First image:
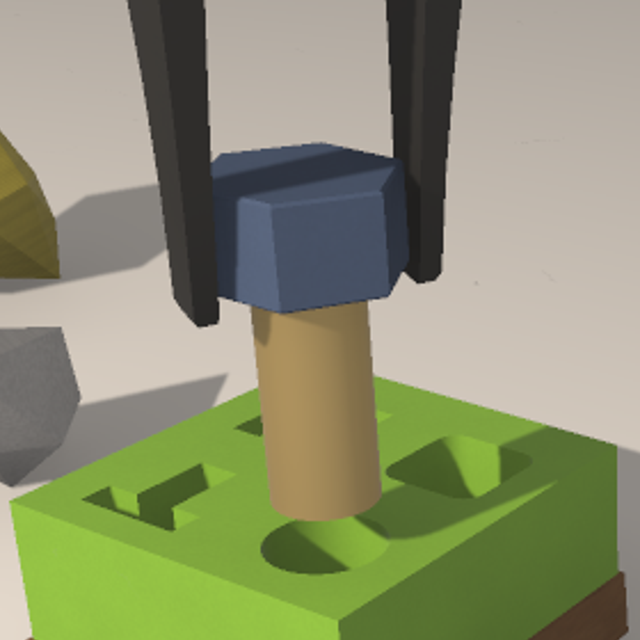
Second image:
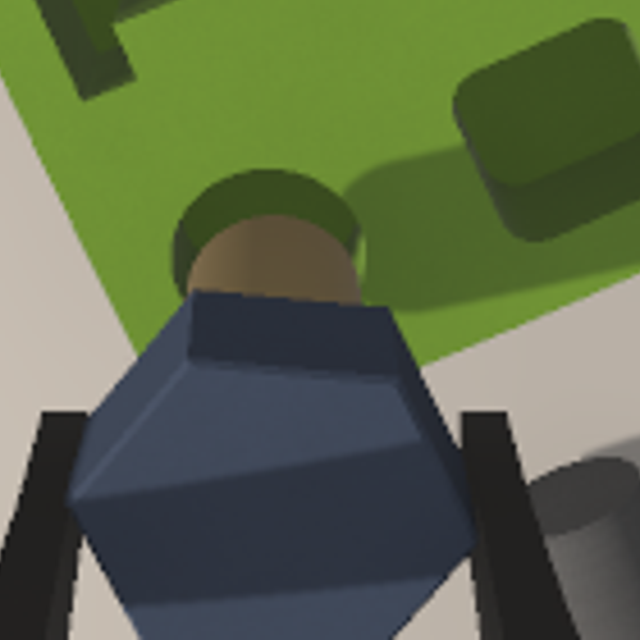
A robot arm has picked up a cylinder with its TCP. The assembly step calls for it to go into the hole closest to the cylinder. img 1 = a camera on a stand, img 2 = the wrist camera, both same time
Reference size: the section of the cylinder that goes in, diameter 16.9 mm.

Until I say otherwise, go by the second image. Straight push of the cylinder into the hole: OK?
Yes. It's lined up and straight, so guide it straight in.
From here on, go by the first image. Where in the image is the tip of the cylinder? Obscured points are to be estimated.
(326, 495)
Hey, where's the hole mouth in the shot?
(325, 543)
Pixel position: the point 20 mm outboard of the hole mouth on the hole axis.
(315, 428)
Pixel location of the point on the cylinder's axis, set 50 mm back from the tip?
(299, 186)
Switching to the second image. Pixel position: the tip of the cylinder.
(273, 294)
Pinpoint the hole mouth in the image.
(268, 259)
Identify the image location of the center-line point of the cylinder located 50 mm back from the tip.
(273, 516)
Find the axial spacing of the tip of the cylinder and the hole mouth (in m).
0.0086 m
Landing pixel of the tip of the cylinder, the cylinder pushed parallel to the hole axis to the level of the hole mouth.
(273, 265)
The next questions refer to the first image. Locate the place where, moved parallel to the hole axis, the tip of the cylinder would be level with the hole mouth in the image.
(330, 544)
